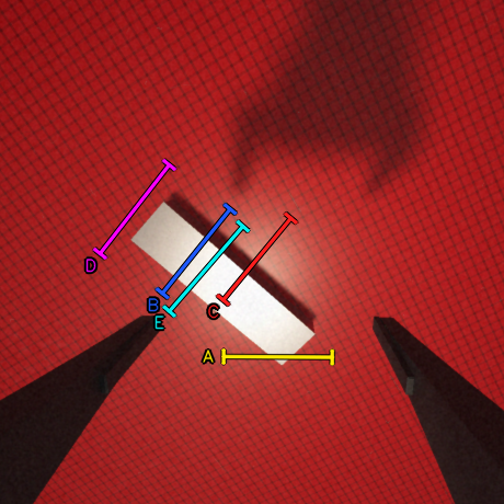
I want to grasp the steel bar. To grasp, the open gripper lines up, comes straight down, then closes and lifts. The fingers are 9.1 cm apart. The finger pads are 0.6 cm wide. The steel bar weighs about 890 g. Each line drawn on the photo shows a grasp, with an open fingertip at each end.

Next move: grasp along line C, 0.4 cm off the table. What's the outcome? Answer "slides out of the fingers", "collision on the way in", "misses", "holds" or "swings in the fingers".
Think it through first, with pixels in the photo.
Open fingertips: (223, 300) and (290, 218)
Way in: a finger hits the steel bar at (220, 311).
Answer: collision on the way in
